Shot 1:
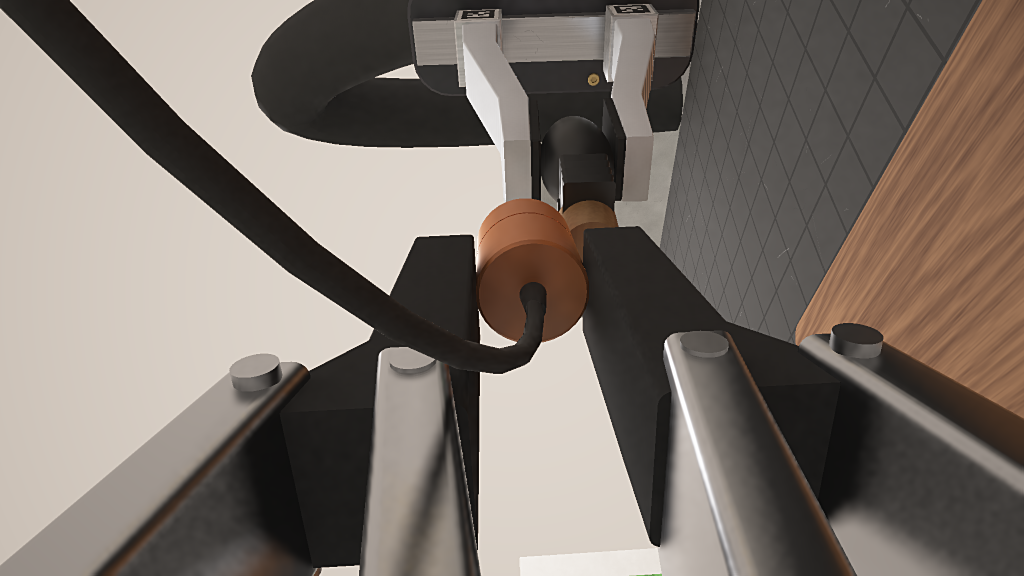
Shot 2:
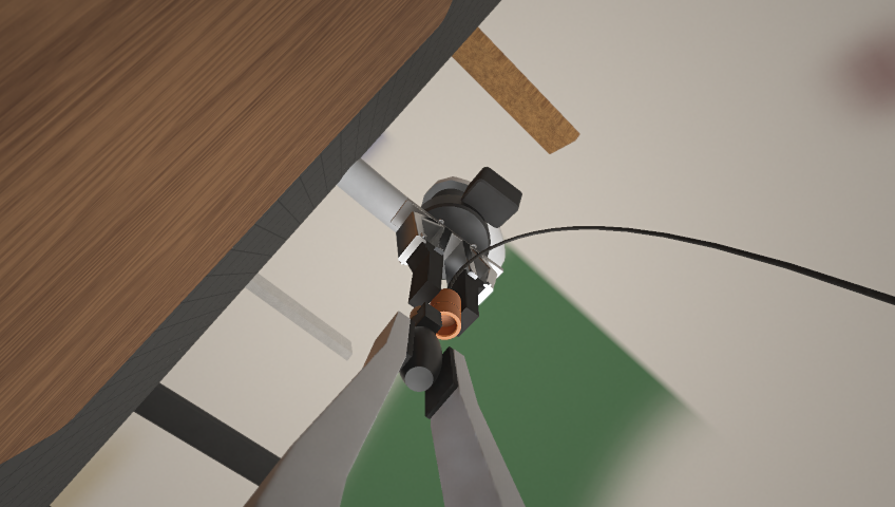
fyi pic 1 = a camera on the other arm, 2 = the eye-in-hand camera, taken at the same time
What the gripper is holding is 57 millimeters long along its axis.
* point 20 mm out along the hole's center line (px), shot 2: (442, 350)
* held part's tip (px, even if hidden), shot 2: (421, 316)

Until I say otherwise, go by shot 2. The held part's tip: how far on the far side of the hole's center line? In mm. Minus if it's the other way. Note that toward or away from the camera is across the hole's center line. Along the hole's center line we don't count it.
-5

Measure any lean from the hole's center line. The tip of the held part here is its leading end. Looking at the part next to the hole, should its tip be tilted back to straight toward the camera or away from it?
Its tip should be tilted back toward the camera.

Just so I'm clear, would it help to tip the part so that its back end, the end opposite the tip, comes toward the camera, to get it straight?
No
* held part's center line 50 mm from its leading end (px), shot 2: (419, 368)
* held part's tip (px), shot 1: (591, 247)
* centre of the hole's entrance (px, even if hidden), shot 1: (524, 244)

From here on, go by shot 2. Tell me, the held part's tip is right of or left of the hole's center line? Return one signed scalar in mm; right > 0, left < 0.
-12

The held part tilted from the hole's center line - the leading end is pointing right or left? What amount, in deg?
left, 3.8°

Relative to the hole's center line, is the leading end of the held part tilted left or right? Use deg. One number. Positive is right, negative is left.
-3.8
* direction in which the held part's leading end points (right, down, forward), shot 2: [-0.03, -0.24, 0.97]
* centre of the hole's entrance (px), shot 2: (444, 325)
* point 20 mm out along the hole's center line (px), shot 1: (518, 214)
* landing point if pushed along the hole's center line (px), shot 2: (421, 314)
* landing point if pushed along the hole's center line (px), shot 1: (592, 250)
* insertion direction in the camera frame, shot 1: [0.04, 0.40, -0.92]
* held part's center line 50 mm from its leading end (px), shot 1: (572, 145)

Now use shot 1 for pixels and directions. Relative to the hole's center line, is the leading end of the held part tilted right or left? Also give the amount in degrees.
left, 6.2°

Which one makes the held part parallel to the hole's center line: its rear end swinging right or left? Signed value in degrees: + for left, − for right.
6.2

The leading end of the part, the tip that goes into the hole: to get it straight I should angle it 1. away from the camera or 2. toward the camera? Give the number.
2

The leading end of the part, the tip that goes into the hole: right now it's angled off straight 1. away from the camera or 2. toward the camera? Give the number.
1
